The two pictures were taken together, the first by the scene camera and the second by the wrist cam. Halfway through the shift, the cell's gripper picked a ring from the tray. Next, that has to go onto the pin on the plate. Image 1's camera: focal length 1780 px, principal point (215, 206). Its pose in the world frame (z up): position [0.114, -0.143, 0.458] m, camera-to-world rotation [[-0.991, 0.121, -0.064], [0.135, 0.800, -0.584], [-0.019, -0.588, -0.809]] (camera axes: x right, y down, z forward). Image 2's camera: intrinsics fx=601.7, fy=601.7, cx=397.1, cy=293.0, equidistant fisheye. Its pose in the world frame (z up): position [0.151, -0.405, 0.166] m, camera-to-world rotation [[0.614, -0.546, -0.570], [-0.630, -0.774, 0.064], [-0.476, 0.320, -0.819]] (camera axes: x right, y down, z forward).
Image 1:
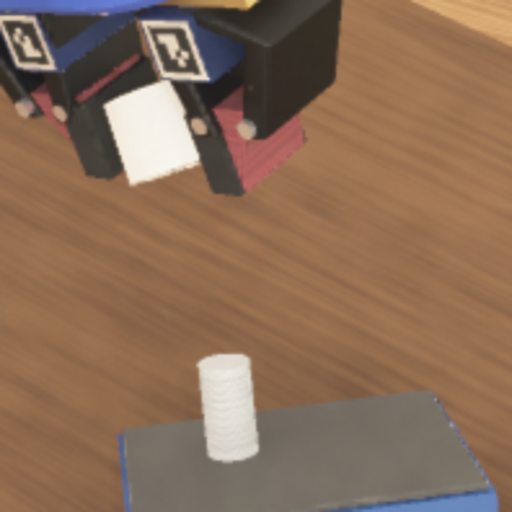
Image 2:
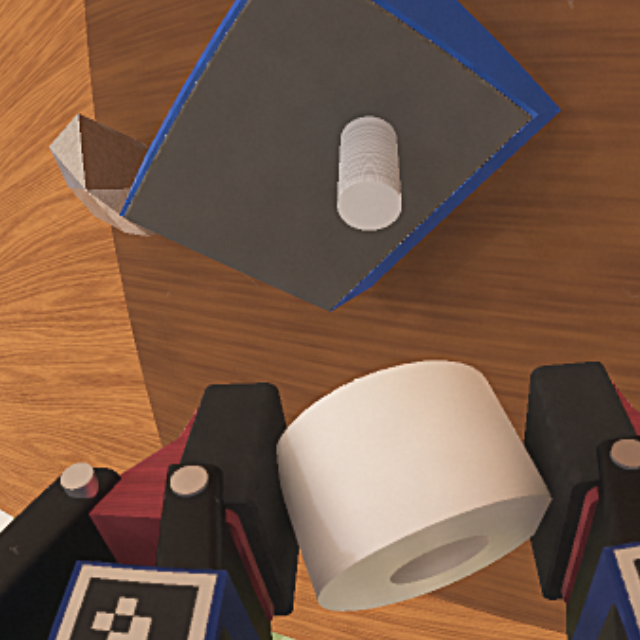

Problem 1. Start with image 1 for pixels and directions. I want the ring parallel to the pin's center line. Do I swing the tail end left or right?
Right

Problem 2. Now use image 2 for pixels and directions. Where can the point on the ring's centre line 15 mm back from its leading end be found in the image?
(423, 522)

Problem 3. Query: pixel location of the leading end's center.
(384, 433)

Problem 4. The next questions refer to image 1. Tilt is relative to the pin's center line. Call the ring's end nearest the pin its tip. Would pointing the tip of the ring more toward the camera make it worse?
Yes

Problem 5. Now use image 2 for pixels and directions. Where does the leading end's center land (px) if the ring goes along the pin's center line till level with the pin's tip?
(376, 201)

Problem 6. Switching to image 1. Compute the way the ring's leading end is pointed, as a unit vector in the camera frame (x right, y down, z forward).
[0.31, 0.95, 0.00]

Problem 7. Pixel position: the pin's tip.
(223, 362)

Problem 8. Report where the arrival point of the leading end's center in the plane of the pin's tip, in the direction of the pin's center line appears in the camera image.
(215, 362)

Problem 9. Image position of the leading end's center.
(194, 164)

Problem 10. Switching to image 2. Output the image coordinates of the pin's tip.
(369, 206)

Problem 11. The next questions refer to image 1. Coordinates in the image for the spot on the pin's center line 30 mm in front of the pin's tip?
(211, 250)

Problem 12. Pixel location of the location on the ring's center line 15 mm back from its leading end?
(175, 107)

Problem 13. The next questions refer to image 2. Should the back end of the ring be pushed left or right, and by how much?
Left, 19°
